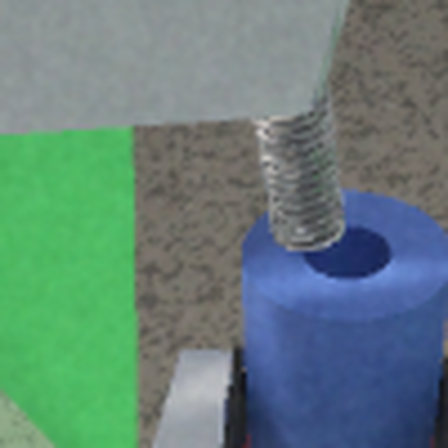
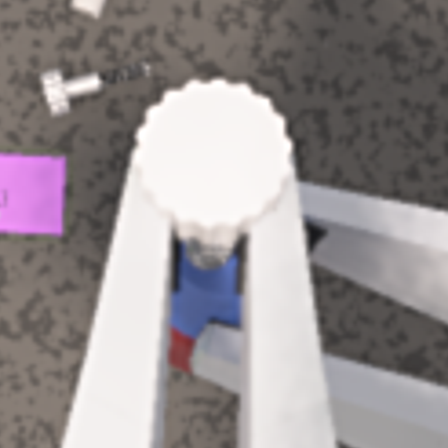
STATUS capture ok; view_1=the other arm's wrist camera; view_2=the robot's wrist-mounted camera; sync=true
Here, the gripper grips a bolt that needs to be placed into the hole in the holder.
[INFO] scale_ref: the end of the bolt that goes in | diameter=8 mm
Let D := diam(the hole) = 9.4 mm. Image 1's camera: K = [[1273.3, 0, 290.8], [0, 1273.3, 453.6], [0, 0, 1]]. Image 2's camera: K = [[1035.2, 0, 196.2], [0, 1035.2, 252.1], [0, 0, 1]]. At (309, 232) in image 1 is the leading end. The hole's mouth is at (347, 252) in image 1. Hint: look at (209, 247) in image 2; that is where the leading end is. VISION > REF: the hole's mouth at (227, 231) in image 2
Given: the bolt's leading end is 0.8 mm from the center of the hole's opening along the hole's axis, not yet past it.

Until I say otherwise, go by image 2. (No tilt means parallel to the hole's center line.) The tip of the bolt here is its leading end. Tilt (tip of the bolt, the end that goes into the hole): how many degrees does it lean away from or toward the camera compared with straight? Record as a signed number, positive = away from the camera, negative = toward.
7°
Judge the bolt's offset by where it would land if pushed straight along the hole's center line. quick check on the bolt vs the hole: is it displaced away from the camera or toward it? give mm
toward the camera, 4.1 mm
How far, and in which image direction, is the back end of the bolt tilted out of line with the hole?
3° to the left
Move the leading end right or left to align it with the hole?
Right
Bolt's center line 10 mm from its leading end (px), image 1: (297, 148)
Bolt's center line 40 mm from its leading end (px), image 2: (212, 166)
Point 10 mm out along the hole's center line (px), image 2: (234, 207)
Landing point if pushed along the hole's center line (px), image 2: (208, 249)
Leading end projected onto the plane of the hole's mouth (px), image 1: (308, 238)
